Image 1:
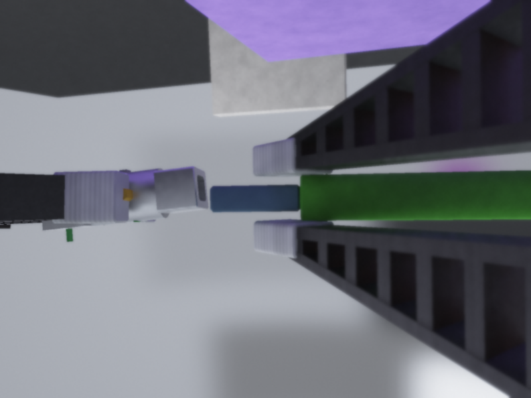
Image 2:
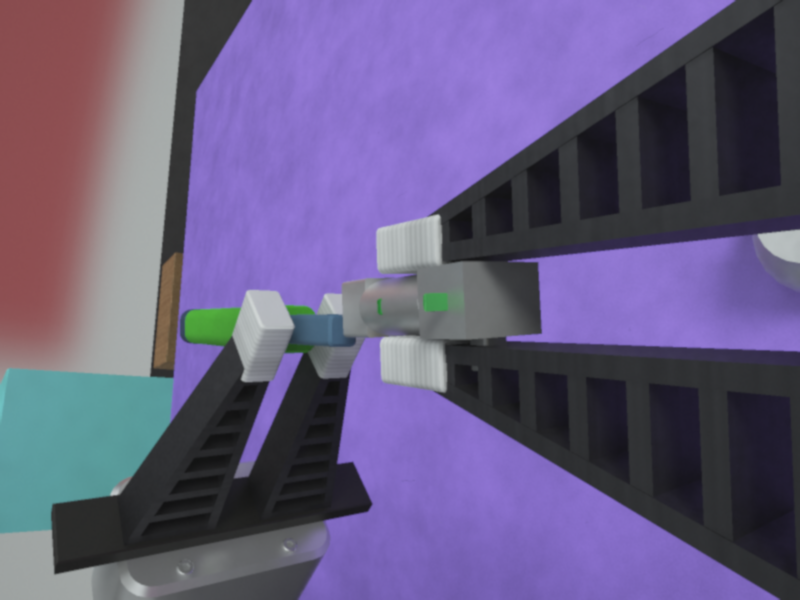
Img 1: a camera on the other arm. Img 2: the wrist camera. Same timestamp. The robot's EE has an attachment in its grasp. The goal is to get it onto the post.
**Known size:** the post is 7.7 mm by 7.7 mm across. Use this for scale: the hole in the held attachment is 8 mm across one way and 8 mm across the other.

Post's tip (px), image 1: (212, 199)
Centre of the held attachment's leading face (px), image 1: (201, 188)
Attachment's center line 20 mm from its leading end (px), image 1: (140, 195)
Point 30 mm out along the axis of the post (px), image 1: (115, 200)
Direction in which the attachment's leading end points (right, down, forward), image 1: [0.99, -0.11, -0.12]
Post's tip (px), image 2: (343, 330)
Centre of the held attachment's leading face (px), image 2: (366, 308)
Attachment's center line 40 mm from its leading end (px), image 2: (467, 301)
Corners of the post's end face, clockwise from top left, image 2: (332, 317), (355, 317), (355, 343), (331, 344)
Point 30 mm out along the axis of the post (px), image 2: (420, 332)
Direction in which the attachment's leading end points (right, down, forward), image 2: [-0.49, 0.04, 0.87]
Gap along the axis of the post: 4.6 mm
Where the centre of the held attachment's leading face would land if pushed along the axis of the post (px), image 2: (356, 309)
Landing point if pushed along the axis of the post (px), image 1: (216, 188)
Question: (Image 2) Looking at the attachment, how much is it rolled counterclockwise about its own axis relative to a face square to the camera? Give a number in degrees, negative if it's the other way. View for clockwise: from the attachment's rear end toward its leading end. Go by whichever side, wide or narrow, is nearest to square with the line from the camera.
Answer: -2
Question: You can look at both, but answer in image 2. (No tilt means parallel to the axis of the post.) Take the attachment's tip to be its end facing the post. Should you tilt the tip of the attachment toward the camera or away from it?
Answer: toward
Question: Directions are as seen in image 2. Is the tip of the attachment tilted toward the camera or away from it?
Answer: away
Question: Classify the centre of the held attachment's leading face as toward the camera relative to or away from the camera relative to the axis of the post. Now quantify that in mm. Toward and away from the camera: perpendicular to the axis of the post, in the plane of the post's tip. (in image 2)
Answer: Away, 3.5 mm
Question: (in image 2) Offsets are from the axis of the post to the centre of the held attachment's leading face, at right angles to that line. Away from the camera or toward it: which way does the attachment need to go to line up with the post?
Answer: toward
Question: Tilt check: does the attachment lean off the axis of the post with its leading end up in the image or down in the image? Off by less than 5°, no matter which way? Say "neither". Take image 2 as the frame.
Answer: neither
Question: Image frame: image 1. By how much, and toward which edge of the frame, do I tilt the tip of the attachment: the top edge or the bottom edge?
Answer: 6° toward the bottom edge
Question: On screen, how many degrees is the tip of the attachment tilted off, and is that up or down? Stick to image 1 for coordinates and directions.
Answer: 6°, up
